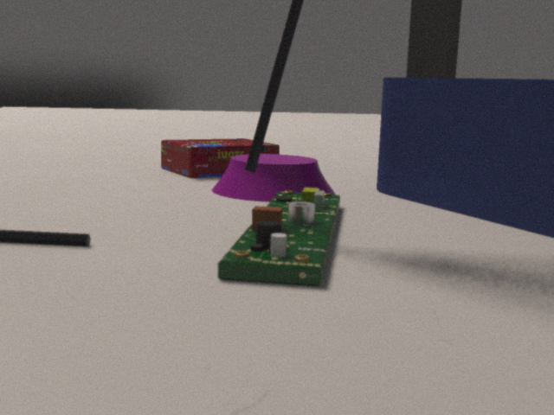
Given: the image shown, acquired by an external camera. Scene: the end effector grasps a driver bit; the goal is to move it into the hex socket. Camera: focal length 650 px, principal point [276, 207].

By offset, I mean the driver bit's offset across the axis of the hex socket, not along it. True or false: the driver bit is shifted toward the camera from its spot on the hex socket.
False
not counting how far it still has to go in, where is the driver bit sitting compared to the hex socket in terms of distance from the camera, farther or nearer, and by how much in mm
farther, 3.6 mm
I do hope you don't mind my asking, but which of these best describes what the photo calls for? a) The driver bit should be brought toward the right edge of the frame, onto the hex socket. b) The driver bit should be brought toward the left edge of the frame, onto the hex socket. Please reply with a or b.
a
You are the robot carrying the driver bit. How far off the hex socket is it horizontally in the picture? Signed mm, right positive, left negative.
-18.3 mm
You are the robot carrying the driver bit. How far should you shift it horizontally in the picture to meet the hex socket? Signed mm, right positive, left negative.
+18.3 mm
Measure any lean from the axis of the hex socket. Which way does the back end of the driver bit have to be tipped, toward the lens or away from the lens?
Toward the lens
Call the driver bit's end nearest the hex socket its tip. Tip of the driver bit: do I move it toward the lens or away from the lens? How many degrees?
Away from the lens, 5.1°
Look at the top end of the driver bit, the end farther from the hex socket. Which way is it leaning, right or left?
Right
